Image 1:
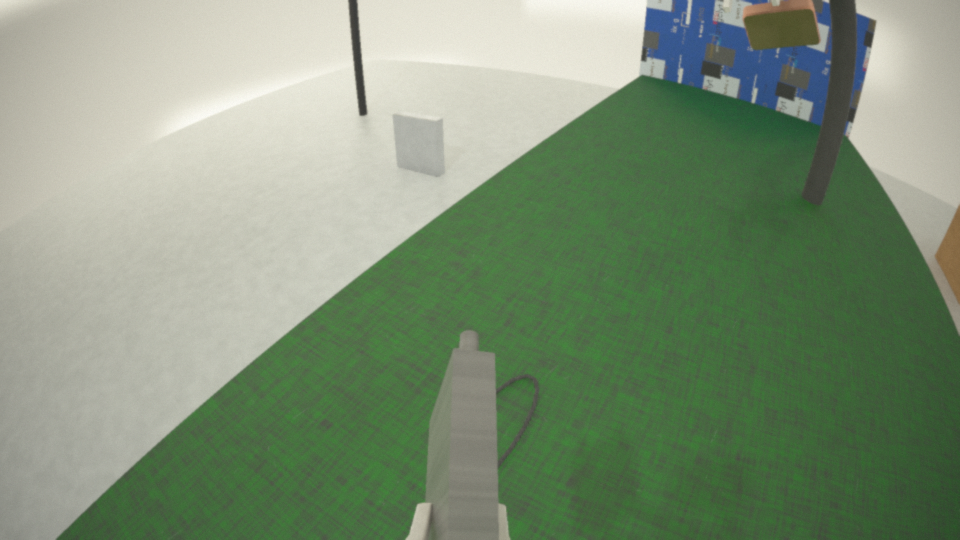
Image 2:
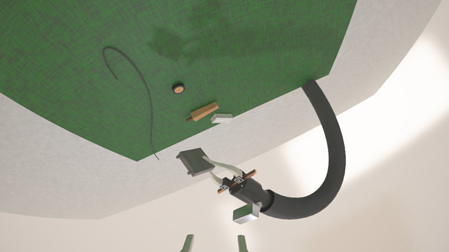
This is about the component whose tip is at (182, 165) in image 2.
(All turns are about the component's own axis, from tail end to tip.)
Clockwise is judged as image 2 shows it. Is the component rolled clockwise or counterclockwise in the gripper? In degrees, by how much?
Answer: 13° counterclockwise
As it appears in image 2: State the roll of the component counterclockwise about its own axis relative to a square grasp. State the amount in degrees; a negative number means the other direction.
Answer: 13
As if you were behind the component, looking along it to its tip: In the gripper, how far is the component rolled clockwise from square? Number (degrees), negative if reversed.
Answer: 13
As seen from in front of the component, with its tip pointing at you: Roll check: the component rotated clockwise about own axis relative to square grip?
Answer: no
